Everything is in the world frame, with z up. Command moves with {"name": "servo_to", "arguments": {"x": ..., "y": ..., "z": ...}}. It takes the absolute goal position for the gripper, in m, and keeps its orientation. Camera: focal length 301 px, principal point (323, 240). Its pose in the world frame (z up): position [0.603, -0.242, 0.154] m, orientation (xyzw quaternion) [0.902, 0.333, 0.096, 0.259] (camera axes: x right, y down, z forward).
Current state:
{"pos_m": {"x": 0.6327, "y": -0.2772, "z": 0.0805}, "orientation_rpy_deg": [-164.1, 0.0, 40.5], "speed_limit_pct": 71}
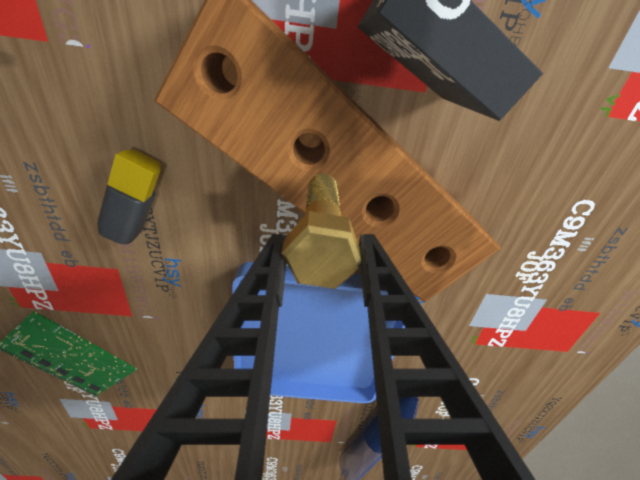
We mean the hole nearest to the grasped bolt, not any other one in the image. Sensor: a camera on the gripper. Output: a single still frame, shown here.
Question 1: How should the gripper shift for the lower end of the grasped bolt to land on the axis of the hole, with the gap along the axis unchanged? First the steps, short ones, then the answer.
Now at {"x": 0.6327, "y": -0.2772, "z": 0.0805}
Move by {"x": -0.0122, "y": 0.0055, "z": 0.0000}
x: 0.6327 - 0.0122 = 0.6205
y: -0.2772 + 0.0055 = -0.2717
z: 0.0805 + 0.0000 = 0.0805
Answer: {"name": "servo_to", "arguments": {"x": 0.6205, "y": -0.2717, "z": 0.0805}}
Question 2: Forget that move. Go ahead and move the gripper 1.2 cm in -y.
{"name": "servo_to", "arguments": {"x": 0.6327, "y": -0.2892, "z": 0.0805}}
